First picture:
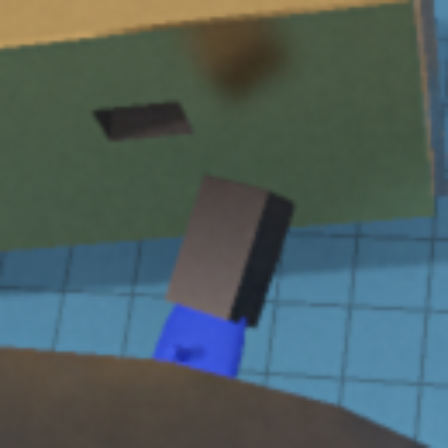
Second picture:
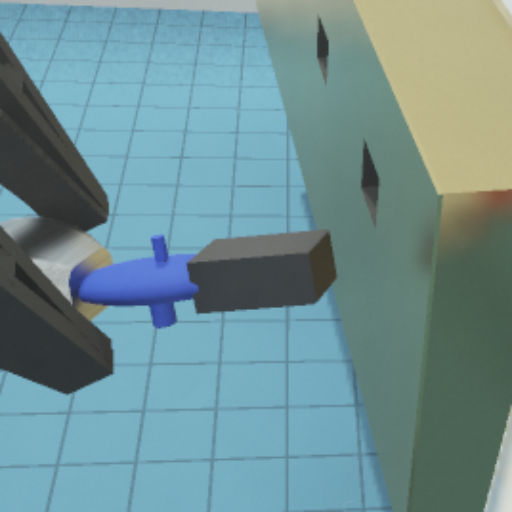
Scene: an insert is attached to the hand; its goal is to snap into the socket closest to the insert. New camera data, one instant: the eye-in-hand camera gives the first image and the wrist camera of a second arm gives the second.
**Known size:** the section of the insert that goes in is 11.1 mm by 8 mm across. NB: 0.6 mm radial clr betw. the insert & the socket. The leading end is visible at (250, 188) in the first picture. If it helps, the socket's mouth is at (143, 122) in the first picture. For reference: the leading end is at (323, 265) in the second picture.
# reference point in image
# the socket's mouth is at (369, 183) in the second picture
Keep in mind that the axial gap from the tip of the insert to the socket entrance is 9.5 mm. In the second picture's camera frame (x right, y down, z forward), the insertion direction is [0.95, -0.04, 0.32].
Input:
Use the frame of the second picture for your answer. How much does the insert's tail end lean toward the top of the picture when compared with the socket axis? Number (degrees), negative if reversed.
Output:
-1

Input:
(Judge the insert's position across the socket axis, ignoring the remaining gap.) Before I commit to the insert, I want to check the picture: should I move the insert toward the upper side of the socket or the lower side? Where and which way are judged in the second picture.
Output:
Move it toward the upper side in the picture.

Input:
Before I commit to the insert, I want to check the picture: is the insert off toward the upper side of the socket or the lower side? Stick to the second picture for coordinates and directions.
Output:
It's off toward the lower side in the picture.

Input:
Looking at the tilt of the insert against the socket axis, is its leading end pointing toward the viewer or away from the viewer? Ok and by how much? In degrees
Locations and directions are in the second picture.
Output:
27° toward

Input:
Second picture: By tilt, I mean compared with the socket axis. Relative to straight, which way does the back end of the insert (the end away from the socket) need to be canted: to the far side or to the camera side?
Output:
Camera side

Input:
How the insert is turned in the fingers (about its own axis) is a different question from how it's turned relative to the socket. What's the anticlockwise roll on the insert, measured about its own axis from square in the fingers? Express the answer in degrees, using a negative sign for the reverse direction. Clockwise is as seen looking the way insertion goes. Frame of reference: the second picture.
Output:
34

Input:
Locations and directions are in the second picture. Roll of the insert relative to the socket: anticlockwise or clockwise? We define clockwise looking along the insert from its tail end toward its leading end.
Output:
Anticlockwise

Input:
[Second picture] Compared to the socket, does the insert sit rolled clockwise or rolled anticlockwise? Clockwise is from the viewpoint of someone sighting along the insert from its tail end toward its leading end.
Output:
Anticlockwise

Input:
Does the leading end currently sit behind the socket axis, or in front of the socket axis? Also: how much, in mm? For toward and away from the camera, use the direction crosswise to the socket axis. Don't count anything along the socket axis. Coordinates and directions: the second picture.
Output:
9 mm in front

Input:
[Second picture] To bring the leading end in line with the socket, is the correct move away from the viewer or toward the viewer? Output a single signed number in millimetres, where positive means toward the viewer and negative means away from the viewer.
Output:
-9
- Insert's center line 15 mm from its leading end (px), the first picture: (218, 289)
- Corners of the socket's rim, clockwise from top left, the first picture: (92, 110), (178, 101), (192, 133), (110, 141)
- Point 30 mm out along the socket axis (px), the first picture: (138, 320)
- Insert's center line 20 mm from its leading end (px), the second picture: (197, 276)
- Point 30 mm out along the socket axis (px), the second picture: (175, 194)
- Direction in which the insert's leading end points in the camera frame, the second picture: [0.98, -0.10, -0.15]
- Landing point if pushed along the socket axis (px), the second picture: (385, 260)
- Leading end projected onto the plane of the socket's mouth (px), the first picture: (250, 128)
